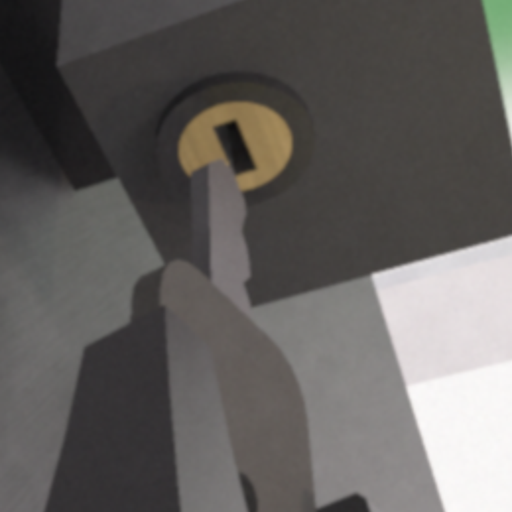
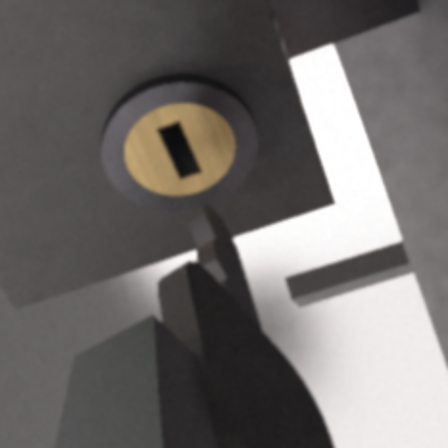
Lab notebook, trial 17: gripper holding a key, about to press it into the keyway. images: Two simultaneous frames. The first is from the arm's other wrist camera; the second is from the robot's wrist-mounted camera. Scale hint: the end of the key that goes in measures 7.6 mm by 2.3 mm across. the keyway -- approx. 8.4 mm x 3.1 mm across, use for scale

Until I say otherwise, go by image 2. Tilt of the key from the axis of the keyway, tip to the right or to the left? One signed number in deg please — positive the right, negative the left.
-3

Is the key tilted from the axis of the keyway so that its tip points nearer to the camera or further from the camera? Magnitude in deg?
5° further

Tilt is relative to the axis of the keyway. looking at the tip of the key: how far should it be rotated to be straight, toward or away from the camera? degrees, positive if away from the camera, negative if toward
-5°

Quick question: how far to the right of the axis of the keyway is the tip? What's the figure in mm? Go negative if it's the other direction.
+2.2

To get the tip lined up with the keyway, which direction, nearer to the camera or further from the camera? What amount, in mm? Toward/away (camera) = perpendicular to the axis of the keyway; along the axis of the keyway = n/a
4.1 mm nearer

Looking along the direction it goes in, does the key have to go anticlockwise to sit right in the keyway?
No

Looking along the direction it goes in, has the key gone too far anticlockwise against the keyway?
Yes
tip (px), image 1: (218, 168)
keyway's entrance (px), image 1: (235, 148)
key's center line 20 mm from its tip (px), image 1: (223, 308)
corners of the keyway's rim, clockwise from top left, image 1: (211, 126), (236, 118), (257, 169), (234, 176)
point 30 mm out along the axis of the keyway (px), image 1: (259, 333)
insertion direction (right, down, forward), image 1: [0.02, -0.67, 0.74]
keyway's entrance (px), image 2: (179, 150)
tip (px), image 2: (207, 216)
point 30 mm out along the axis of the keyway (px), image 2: (203, 320)
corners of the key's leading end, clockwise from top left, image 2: (194, 214), (210, 204), (220, 217), (205, 227)
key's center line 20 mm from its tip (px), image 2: (236, 321)
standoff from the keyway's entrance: 8.4 mm
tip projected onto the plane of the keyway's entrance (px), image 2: (201, 174)
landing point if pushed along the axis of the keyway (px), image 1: (213, 123)
